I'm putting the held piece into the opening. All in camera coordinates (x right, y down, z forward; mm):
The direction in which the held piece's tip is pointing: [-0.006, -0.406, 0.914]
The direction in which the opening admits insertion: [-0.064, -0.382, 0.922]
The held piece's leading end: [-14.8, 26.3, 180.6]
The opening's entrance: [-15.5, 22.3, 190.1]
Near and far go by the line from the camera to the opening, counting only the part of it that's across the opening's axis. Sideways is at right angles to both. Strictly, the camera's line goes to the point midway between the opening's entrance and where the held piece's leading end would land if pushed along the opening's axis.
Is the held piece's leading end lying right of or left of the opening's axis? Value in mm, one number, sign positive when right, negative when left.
0

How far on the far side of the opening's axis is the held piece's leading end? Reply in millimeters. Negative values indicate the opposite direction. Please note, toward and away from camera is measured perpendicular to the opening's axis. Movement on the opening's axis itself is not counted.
0

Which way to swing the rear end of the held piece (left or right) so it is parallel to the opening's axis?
right

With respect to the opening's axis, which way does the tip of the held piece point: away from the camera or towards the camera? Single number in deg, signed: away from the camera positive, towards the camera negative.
-1.6
